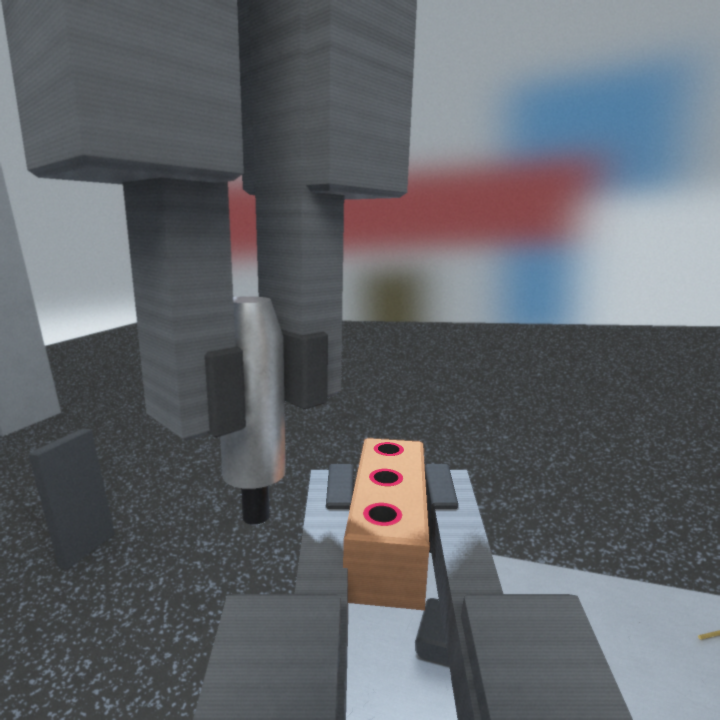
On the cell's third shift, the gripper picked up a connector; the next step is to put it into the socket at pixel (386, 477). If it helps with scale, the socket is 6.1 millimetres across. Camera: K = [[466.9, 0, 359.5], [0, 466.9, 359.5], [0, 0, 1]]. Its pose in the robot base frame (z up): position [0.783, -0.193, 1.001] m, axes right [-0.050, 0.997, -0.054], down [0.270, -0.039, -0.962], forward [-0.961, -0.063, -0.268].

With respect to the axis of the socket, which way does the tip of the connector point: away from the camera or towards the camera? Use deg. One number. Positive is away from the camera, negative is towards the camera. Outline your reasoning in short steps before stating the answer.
If it were straight, the connector would be seen about 56° from end-on
It's seen about 56° from end-on
Its rear end leans 56 - 56 = 0°
So: 0

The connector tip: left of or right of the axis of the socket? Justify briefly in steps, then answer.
Tip at x=256, y=519, socket at x=386, y=477
Gap along the axis ≈ 0.2 mm
Pushed straight in, it lands at x=256, y=520
Its miss has a component of 128.7 px left
Scale that way ≈ 4.45 px/mm
Offset = 128.7 / 4.45 = 28.9 mm
So: Left

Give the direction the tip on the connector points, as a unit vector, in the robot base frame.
[0.00, -0.08, -1.00]

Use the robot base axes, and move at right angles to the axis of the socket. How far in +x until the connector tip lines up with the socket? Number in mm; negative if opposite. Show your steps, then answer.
Move right ≈ 28.9 mm, along [-0.12, 0.99, -0.08]
Move away from the camera ≈ 16.6 mm, along [-0.99, -0.12, 0.01]
x: 28.9 × -0.12 + 16.6 × -0.99 = -19.9 mm
So: -19.9

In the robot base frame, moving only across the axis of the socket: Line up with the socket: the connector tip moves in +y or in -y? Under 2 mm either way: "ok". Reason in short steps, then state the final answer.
Move right ≈ 28.9 mm, along [-0.12, 0.99, -0.08]
Move away from the camera ≈ 16.6 mm, along [-0.99, -0.12, 0.01]
y: 28.9 × 0.99 + 16.6 × -0.12 = 26.6 mm
So: +y

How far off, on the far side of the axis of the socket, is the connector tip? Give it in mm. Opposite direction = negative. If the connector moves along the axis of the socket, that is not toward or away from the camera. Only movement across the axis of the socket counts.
-16.6

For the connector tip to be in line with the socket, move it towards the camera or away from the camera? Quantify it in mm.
16.6 mm away

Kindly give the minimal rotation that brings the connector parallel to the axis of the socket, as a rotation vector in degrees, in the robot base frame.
[0, 0, 0]

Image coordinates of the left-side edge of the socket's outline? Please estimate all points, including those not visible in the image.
x=373, y=477

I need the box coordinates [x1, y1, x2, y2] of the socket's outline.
[373, 471, 398, 483]

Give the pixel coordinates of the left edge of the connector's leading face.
x=246, y=520

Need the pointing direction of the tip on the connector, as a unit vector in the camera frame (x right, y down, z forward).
[-0.03, 0.96, 0.27]
